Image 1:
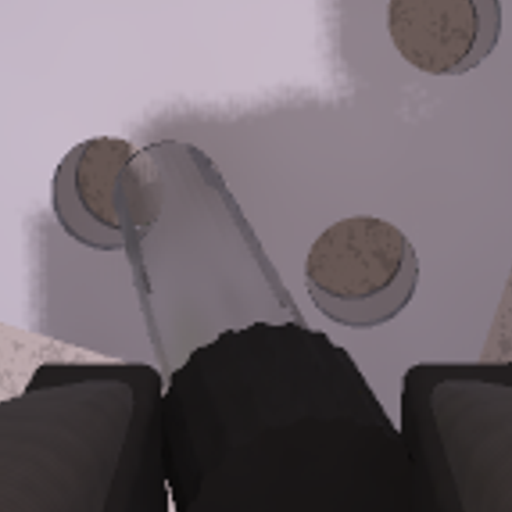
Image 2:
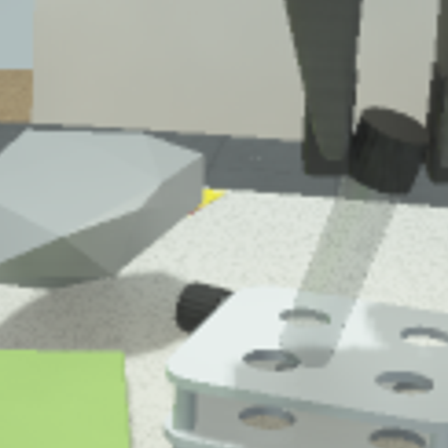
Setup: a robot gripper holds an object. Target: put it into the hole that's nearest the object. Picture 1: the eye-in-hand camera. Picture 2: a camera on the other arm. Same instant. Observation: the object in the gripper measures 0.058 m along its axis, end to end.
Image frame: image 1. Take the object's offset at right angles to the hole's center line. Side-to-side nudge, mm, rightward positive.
-7.0 mm
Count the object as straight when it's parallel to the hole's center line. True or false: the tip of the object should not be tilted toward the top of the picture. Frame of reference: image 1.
True
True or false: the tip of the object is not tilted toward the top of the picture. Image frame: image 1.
False
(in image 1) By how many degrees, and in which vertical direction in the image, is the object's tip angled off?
13° up
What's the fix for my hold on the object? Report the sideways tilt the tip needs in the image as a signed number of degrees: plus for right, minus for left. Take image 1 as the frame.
14°
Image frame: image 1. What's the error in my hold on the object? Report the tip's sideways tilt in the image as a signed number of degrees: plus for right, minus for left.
-14°
